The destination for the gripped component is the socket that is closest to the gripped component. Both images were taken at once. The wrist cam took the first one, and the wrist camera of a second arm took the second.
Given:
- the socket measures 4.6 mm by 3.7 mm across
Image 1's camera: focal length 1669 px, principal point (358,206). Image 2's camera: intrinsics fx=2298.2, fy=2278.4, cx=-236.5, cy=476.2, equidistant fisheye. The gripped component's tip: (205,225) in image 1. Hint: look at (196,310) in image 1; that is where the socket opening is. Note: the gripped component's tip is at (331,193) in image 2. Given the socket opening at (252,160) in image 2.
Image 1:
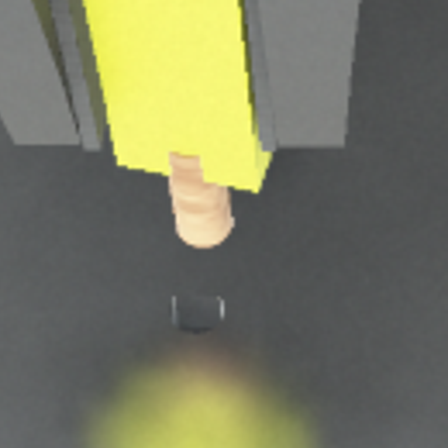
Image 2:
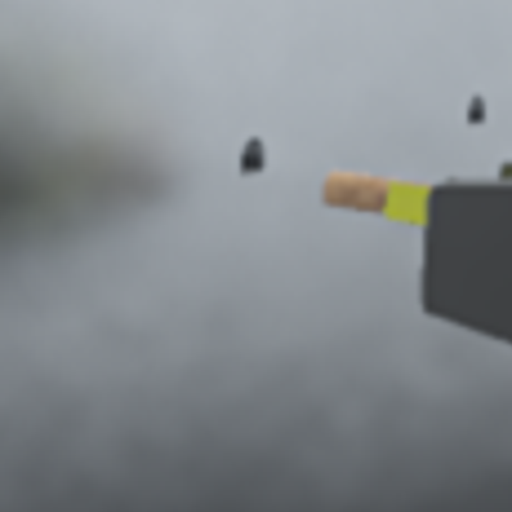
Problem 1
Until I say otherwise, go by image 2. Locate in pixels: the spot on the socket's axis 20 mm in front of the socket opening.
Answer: (433,188)

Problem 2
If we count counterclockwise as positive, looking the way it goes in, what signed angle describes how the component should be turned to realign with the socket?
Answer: 13°

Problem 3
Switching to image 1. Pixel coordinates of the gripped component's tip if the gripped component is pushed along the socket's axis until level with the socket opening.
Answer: (208,292)

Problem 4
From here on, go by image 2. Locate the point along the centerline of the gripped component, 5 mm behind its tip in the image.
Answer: (378,200)

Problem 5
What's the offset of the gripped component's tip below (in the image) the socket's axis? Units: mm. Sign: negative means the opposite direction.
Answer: 2.0

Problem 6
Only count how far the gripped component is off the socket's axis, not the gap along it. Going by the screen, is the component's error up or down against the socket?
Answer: The error is down on the screen.

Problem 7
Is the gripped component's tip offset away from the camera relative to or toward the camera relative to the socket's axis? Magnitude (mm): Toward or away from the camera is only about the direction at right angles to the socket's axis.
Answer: 0.5 mm toward

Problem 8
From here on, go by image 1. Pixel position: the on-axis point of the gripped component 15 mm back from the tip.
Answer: (186,104)

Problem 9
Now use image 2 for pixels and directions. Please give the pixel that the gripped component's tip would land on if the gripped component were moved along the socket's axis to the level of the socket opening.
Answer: (247,179)

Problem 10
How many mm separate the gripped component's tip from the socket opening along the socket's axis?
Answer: 9.6 mm

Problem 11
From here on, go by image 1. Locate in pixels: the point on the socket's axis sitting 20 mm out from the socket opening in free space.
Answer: (187,162)

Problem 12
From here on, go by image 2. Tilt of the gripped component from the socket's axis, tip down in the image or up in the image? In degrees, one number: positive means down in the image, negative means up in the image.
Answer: 1

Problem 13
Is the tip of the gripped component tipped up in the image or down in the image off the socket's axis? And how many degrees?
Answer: 1° down

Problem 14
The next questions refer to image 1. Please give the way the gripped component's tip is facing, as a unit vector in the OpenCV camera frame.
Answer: [0.02, 0.60, 0.80]
